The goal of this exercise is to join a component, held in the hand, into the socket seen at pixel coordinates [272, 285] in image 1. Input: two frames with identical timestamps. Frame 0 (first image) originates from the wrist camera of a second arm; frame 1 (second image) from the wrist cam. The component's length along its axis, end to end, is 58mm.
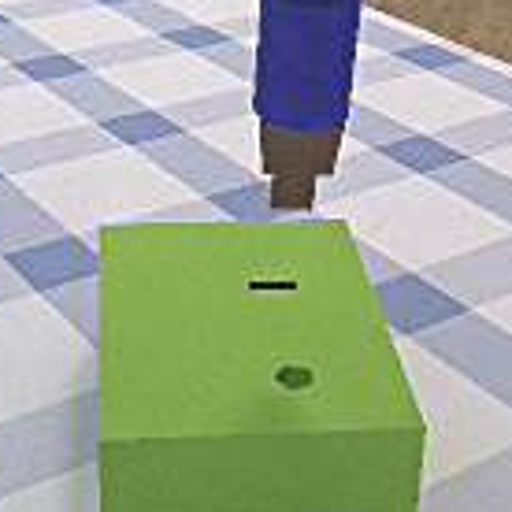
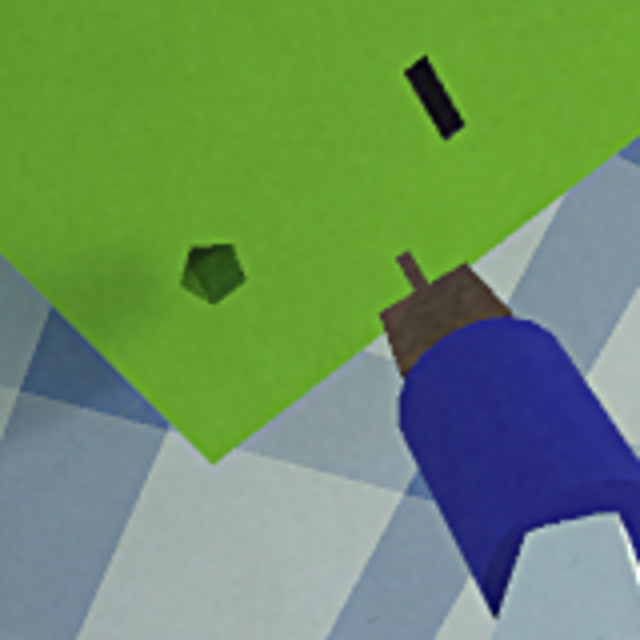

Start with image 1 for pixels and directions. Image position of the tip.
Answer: (291, 207)

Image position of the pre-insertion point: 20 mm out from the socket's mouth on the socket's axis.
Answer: (277, 184)

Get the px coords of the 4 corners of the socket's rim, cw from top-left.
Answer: (249, 282), (294, 281), (295, 288), (251, 289)

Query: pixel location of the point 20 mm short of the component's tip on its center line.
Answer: (301, 98)

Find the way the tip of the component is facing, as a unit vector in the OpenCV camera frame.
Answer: [-0.06, 0.88, 0.48]

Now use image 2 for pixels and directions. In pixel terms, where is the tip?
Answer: (417, 282)

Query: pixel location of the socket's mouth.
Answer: (435, 99)

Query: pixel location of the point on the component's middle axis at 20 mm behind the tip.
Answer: (494, 413)

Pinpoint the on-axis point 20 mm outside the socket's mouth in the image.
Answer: (521, 178)

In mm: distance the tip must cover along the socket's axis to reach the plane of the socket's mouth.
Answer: 22.3 mm

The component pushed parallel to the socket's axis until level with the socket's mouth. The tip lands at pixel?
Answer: (333, 184)

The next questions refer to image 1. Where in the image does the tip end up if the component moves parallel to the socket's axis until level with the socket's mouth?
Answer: (285, 325)

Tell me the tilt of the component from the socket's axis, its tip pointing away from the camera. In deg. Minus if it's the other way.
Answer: 6

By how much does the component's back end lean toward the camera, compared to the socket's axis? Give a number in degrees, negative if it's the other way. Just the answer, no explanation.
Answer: 6

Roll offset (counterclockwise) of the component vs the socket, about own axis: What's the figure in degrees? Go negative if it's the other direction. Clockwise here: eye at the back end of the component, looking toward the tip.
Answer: -5

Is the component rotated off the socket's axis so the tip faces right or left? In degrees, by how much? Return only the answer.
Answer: 2° left

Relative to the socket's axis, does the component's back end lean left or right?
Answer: Right

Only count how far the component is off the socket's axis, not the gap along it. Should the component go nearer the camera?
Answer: No

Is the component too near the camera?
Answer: Yes

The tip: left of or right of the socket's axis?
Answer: Right

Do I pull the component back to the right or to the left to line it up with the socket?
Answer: left

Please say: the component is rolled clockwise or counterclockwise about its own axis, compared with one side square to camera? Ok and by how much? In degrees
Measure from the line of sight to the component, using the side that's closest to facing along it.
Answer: Can't tell exactly from this view: somewhere between 19° clockwise and 21° counterclockwise. A closer look or another angle would help.
